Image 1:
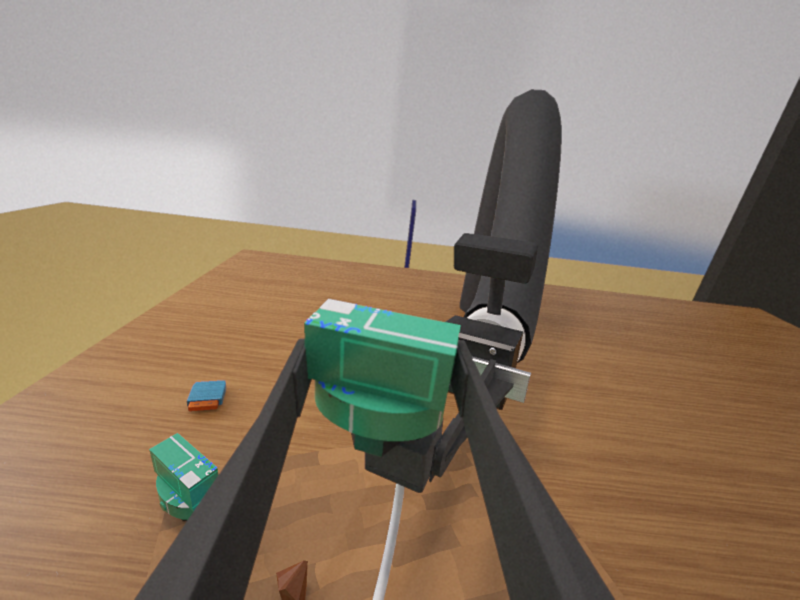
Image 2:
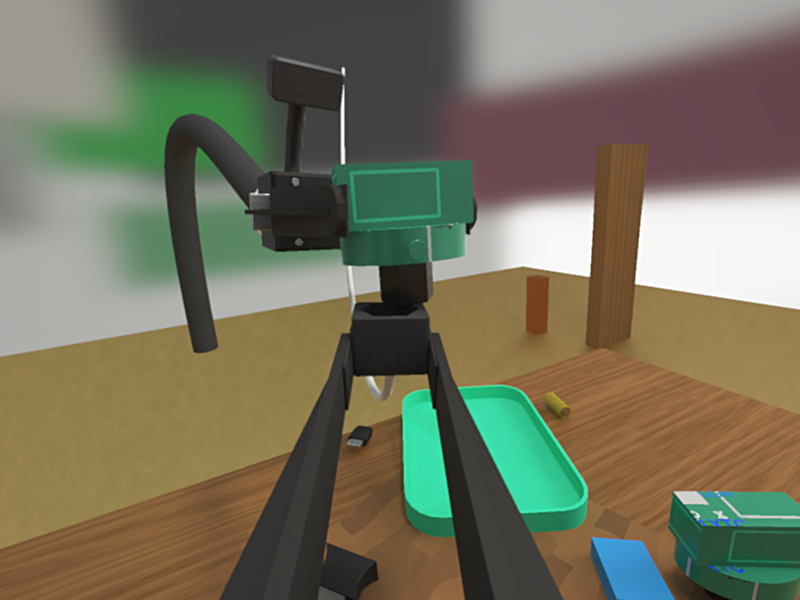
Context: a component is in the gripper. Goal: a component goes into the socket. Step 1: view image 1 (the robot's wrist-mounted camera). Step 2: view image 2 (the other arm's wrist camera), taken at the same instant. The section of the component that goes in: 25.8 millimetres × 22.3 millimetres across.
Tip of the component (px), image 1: (375, 435)
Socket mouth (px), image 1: (405, 423)
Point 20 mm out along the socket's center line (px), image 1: (407, 390)
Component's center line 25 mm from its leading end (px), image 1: (378, 393)
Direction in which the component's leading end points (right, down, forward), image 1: [-0.09, 0.90, 0.42]
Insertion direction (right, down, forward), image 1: [-0.04, 0.92, 0.39]
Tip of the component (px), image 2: (407, 299)
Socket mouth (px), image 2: (389, 309)
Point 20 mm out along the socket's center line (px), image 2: (389, 263)
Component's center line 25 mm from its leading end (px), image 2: (404, 246)
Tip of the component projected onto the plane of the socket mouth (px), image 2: (407, 300)
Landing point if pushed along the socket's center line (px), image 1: (375, 436)

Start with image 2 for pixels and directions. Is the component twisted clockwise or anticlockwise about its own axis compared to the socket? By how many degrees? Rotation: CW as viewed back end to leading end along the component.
11° anticlockwise

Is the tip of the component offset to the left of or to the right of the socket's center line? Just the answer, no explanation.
Right

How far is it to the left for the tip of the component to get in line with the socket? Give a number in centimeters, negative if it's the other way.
+0.82

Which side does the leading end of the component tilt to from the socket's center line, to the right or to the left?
Right

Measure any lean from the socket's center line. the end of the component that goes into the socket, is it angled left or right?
right

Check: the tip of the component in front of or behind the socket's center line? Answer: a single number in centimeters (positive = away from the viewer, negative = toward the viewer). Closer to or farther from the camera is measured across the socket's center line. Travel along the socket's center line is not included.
+1.48

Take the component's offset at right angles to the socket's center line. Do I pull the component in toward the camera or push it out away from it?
Pull it in toward the camera, 14.8 mm.
